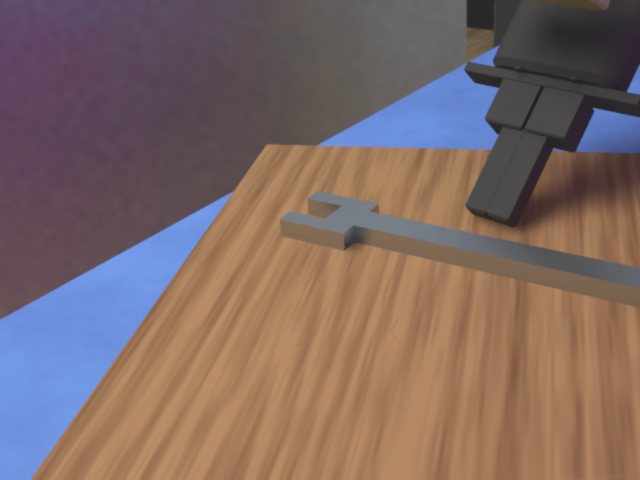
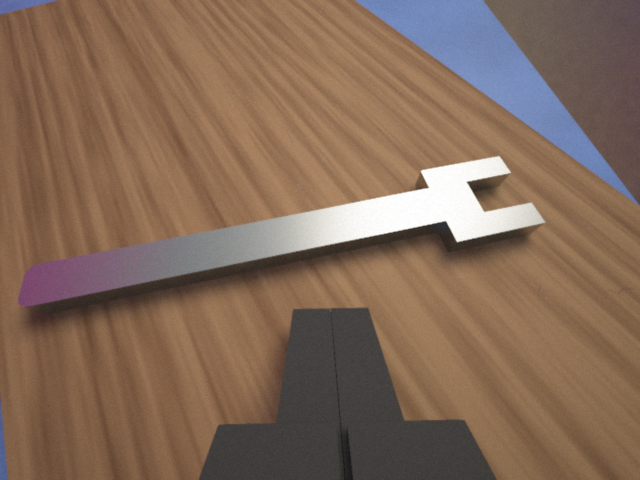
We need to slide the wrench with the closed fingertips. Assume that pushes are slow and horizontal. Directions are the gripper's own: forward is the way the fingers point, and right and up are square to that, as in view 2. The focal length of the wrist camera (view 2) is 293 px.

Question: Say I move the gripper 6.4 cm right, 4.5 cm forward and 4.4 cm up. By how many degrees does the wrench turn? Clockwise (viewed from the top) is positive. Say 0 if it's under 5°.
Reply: -16
